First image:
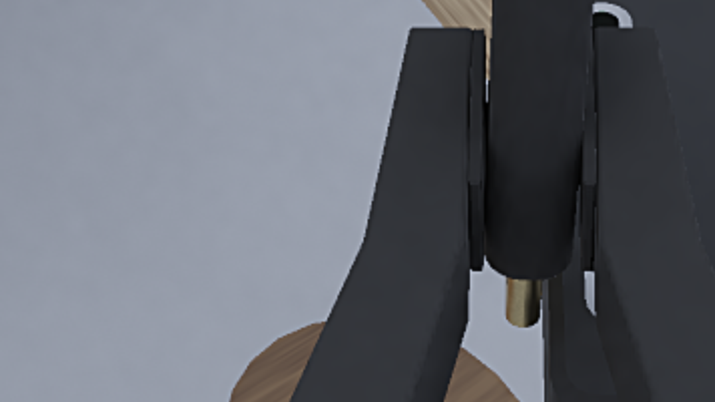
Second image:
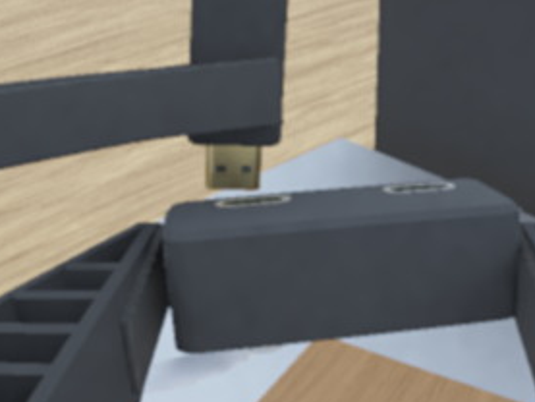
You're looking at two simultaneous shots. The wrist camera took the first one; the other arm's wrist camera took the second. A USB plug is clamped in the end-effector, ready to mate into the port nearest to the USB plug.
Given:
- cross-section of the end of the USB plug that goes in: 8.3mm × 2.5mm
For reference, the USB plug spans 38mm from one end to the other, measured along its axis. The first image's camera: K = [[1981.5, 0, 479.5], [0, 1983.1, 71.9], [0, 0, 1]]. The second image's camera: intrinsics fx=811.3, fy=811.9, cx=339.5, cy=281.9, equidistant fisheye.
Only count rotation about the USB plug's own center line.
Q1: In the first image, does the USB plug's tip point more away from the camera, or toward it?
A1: Away
